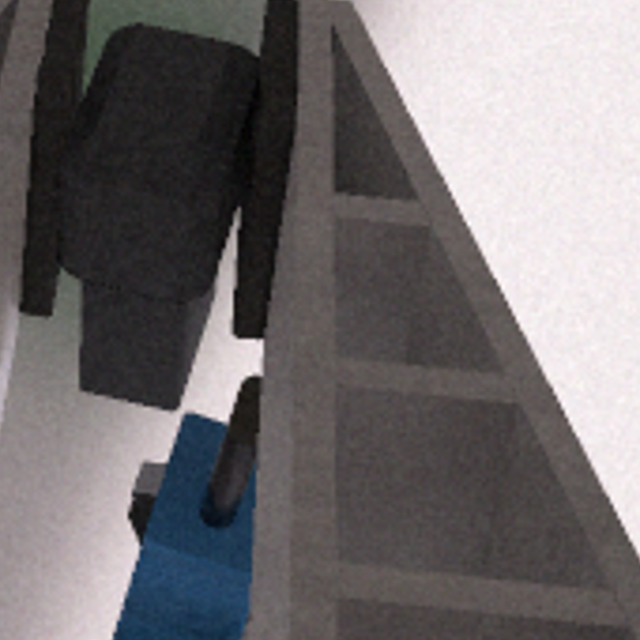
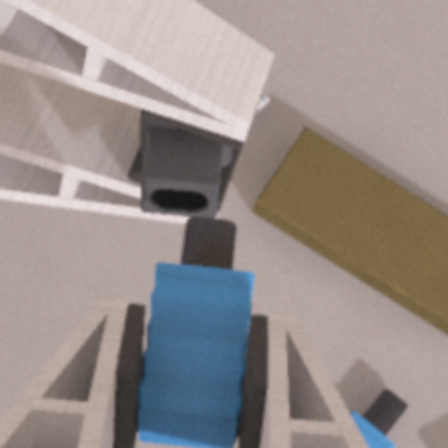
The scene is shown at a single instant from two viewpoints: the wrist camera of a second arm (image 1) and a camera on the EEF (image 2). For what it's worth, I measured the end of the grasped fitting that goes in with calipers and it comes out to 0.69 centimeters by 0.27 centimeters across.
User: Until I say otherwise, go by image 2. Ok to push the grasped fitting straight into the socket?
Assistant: No. Swing the grasped fitting's back end 8° to the near side, pivoting on its tip. Move the grasped fitting 4.7 mm left and 7.0 mm to the far side. Then slide it straight in.
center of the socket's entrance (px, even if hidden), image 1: (148, 342)
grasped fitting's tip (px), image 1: (252, 410)
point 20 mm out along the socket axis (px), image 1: (137, 516)
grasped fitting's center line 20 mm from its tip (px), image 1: (199, 562)
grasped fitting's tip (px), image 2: (211, 224)
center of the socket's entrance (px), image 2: (179, 200)
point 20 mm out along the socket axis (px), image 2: (166, 306)
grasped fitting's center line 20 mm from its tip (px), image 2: (196, 352)
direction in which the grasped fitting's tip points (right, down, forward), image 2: [0.08, -0.86, 0.50]
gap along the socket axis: 10.9 mm
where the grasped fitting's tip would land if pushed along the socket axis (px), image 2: (216, 168)
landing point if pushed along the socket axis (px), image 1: (263, 311)
